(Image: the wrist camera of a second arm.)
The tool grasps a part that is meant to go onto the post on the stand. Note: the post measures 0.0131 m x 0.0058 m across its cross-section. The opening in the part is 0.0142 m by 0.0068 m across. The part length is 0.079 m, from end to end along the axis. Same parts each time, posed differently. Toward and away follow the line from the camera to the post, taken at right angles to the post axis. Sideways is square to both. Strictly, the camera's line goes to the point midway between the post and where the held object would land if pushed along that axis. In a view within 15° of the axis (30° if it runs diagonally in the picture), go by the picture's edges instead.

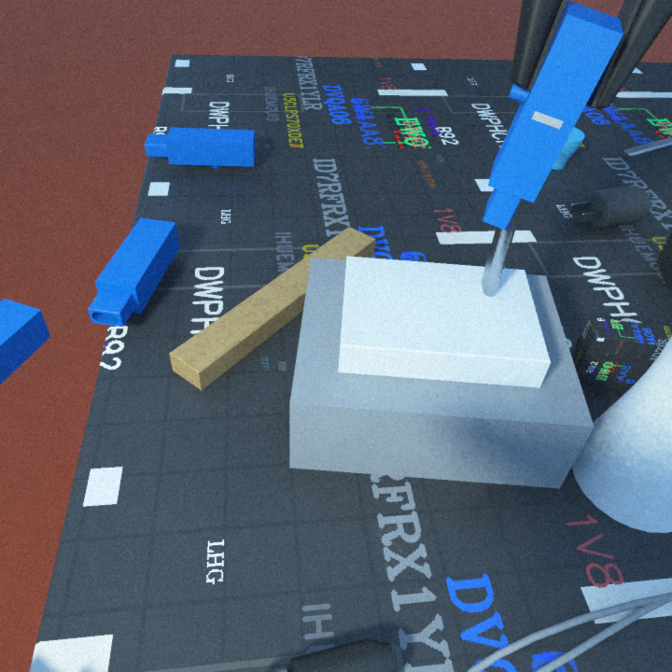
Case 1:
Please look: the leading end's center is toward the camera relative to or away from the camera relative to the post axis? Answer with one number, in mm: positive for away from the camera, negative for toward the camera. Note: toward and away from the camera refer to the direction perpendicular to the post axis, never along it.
0.7
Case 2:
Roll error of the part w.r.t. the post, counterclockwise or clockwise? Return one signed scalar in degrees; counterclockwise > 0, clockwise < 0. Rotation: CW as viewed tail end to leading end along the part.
-14
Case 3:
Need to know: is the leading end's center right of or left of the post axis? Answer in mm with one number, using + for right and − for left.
-5.1
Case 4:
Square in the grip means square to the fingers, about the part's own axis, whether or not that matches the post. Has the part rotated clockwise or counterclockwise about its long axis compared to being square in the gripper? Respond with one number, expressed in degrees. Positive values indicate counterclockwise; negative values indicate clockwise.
-14
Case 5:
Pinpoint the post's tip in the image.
(507, 222)
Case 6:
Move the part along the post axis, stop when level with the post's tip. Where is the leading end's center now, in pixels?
(495, 218)
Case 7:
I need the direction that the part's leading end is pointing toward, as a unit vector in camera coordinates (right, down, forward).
[-0.24, 0.70, 0.67]
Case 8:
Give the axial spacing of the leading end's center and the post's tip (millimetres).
1.3 mm

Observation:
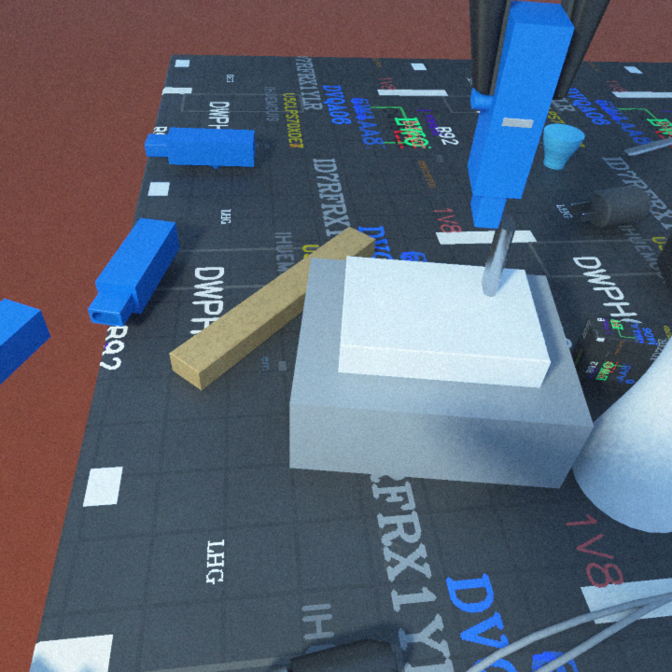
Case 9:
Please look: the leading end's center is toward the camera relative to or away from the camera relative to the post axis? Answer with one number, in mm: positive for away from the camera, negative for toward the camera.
0.2
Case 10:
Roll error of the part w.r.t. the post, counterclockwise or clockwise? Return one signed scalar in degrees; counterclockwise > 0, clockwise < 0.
0
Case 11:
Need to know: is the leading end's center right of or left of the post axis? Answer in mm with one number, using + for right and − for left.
-9.8
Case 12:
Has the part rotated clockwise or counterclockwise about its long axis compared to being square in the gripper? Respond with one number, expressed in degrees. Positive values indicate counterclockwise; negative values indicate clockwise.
0
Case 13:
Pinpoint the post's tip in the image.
(507, 222)
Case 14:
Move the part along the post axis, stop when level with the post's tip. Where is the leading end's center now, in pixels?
(483, 216)
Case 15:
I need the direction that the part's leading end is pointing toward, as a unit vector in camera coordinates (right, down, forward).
[-0.05, 0.70, 0.71]
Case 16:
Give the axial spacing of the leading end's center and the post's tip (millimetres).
0.5 mm

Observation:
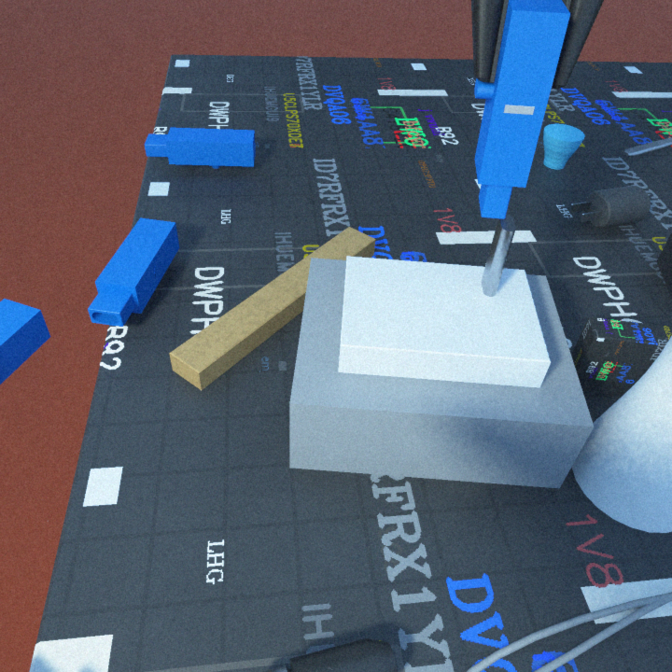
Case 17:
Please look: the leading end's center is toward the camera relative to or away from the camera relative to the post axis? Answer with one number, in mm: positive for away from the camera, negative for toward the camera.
7.9
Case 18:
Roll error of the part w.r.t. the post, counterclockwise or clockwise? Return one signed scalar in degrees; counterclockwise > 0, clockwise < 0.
-3
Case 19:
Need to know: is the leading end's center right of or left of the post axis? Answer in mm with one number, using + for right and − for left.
-7.9
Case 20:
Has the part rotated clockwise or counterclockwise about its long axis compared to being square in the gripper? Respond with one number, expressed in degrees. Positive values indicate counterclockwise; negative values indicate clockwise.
0
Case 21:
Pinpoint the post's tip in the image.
(507, 222)
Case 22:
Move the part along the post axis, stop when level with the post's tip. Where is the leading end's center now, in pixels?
(491, 208)
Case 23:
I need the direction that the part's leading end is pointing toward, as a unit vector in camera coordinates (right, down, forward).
[-0.03, 0.74, 0.67]
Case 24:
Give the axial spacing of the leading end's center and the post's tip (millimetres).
0.5 mm

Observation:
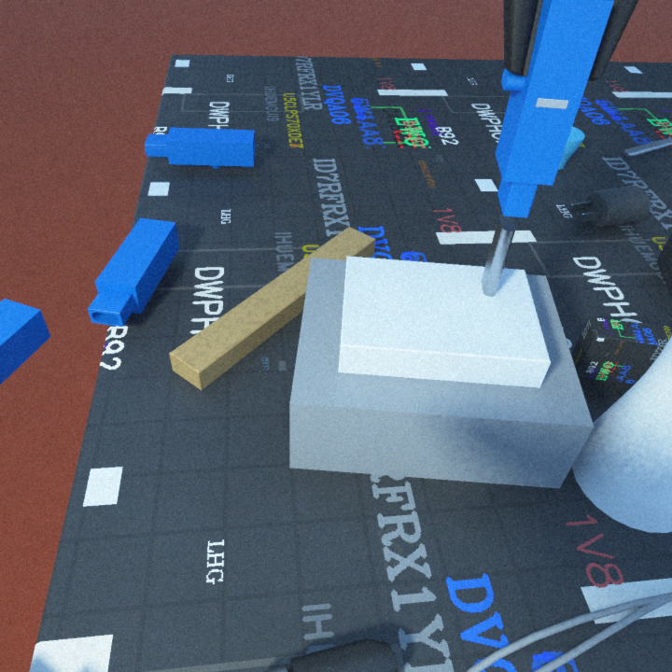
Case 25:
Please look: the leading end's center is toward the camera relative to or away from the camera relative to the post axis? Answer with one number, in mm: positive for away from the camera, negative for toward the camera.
0.0
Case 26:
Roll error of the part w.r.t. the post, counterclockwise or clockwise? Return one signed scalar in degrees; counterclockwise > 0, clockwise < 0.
0
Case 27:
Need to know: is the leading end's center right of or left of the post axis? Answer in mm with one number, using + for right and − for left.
0.0
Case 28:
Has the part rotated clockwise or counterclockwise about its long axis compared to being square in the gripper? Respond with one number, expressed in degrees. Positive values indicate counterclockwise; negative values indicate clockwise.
0
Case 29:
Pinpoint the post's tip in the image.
(507, 222)
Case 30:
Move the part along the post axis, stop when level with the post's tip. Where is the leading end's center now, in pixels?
(507, 222)
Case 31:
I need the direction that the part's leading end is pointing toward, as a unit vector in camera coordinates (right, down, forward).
[-0.06, 0.73, 0.68]
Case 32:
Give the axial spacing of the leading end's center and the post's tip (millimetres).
8.0 mm

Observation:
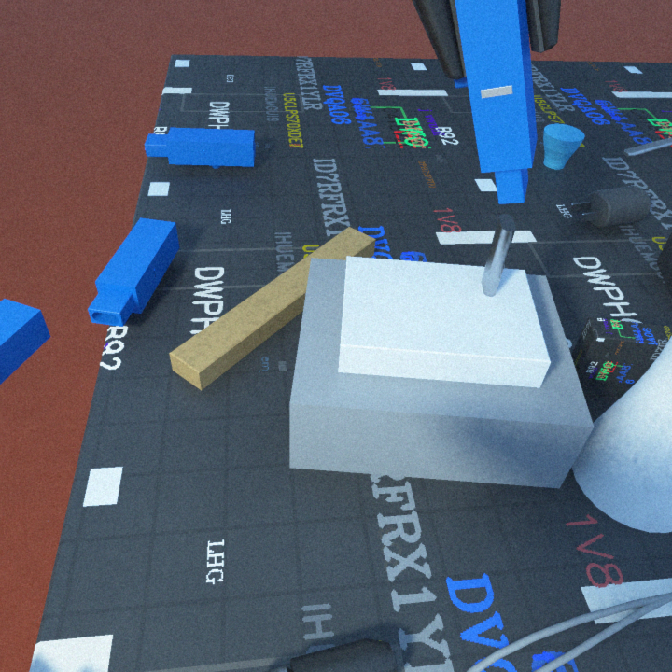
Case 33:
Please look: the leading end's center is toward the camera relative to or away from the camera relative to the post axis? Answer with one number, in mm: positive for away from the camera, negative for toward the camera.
2.2
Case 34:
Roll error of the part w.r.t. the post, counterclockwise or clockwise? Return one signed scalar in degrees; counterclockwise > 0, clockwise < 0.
-15
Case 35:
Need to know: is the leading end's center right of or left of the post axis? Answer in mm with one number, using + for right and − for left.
-0.9
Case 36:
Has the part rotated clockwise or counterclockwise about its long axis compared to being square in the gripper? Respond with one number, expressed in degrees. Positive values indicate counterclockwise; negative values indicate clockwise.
-23
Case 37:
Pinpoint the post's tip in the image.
(507, 222)
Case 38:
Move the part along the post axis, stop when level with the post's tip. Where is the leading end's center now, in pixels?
(505, 219)
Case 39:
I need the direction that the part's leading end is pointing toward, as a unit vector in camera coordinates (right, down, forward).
[0.28, 0.71, 0.64]
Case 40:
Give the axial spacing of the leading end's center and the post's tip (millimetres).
13.0 mm

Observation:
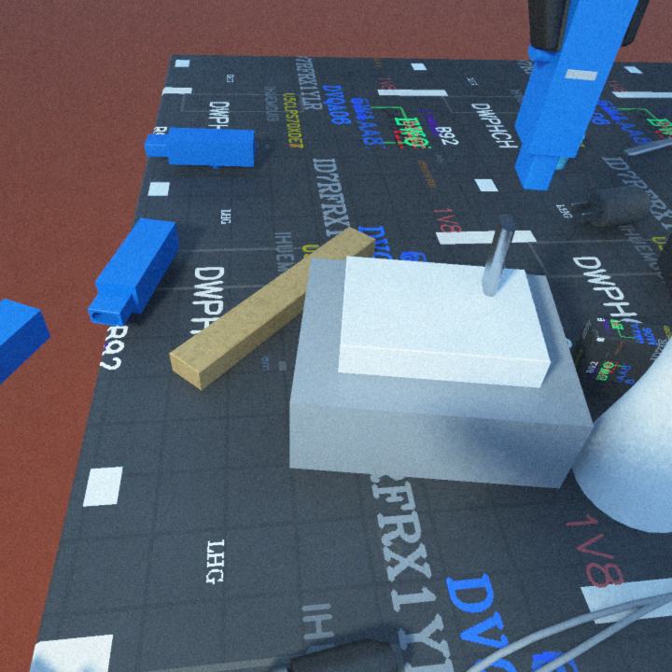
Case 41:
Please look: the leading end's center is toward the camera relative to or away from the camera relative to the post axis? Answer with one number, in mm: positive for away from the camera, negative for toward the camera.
10.7
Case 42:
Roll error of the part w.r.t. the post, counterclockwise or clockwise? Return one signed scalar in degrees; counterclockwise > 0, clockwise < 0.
4
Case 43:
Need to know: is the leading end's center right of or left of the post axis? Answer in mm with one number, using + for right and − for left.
3.9
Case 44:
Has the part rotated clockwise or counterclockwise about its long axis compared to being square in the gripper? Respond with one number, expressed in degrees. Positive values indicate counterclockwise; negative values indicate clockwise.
-19
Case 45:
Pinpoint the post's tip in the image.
(507, 222)
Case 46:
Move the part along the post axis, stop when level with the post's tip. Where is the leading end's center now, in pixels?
(520, 212)
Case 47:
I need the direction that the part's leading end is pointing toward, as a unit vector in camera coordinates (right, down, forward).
[-0.09, 0.70, 0.71]
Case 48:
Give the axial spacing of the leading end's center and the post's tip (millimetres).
15.8 mm
